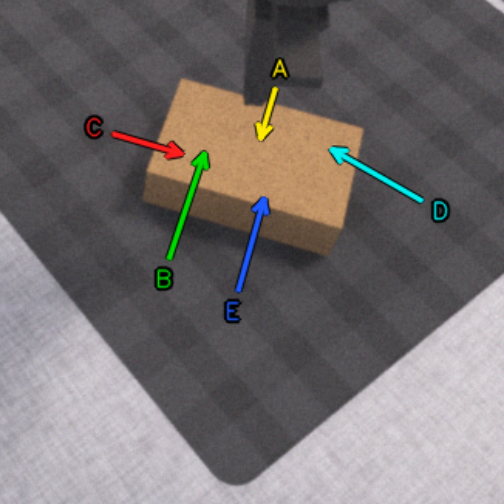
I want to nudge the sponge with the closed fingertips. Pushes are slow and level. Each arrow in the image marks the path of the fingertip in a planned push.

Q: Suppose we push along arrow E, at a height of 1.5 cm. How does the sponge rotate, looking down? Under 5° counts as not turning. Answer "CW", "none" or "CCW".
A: CCW
